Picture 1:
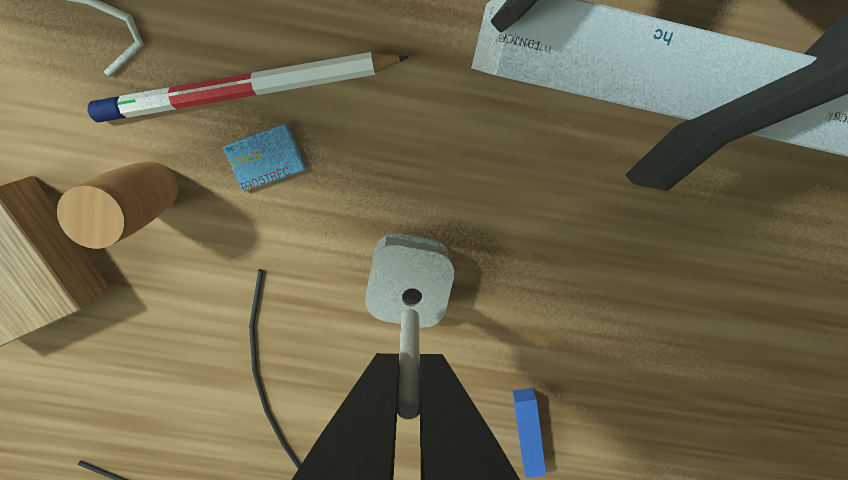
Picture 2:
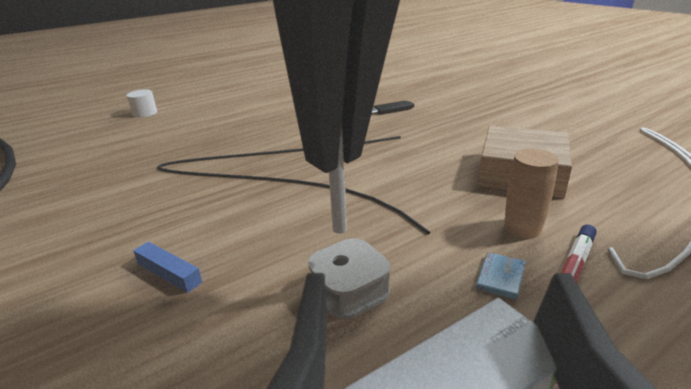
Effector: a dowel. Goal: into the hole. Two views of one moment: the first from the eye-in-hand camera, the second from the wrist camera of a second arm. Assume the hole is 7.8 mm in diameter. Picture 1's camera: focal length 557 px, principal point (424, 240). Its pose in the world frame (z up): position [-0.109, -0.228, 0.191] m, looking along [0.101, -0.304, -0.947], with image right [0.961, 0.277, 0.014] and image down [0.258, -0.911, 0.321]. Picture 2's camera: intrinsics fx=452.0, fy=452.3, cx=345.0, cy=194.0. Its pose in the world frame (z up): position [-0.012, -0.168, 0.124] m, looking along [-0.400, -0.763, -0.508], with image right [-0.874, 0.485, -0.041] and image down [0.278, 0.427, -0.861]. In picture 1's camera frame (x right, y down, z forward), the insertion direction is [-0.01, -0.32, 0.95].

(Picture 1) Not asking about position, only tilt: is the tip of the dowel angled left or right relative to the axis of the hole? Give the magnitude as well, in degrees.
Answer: 0 degrees

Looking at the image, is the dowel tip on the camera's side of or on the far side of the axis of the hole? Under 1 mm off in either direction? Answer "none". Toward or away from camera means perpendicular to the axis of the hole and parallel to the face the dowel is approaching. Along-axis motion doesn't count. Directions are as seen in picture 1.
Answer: none
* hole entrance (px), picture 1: (412, 297)
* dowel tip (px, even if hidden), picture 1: (410, 316)
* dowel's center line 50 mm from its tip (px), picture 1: (408, 396)
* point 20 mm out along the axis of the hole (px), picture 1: (412, 321)
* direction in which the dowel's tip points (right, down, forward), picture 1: [-0.01, -0.32, 0.95]
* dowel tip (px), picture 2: (339, 230)
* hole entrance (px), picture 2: (340, 260)
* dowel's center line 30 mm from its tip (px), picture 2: (336, 171)
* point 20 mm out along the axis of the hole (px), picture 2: (338, 224)
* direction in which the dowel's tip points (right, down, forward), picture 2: [0.04, 0.86, 0.51]
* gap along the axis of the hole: 16.5 mm
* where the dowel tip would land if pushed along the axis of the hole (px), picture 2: (341, 259)
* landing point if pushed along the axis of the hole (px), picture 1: (410, 297)
